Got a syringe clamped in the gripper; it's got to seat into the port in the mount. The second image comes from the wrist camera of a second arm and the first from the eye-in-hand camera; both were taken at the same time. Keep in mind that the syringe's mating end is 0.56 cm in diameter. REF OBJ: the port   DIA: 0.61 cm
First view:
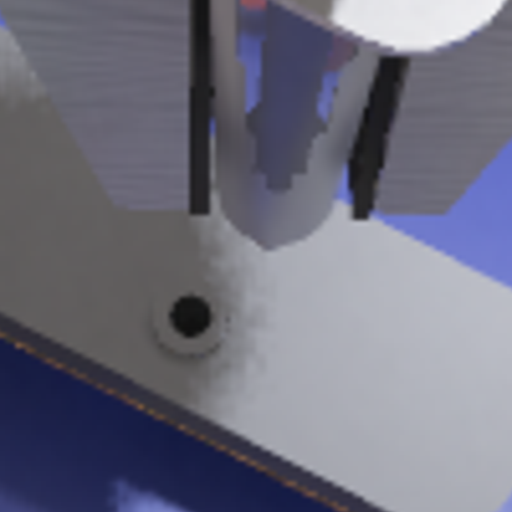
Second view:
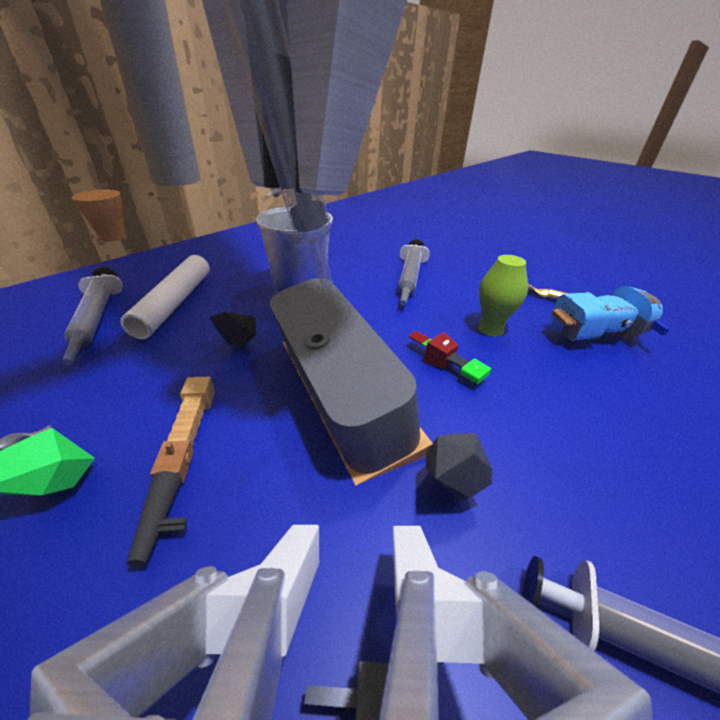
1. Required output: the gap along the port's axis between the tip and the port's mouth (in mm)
28 mm

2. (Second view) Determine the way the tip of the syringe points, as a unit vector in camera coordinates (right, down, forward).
[0.17, 0.73, 0.66]

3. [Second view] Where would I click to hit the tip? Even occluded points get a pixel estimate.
(327, 284)

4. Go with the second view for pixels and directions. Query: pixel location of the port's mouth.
(317, 338)

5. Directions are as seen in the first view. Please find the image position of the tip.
(270, 232)

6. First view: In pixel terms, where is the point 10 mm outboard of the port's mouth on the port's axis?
(190, 304)

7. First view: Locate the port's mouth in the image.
(190, 316)

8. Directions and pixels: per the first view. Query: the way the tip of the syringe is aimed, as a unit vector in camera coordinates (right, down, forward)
[0.01, -0.05, 1.00]

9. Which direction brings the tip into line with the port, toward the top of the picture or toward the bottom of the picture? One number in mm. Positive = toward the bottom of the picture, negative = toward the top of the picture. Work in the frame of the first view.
6

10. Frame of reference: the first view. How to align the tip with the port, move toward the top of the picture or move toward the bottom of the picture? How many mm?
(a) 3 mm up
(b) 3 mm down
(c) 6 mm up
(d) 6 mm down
d

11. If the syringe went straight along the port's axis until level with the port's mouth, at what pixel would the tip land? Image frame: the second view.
(341, 337)

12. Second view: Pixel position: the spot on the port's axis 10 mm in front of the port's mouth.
(311, 321)

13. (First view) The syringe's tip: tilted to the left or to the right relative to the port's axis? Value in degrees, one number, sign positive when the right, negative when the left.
1

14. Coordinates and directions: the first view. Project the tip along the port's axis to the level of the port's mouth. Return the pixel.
(261, 277)

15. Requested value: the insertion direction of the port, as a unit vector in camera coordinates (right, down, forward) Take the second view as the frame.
[0.16, 0.72, 0.67]

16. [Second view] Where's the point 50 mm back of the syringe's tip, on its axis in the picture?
(290, 147)
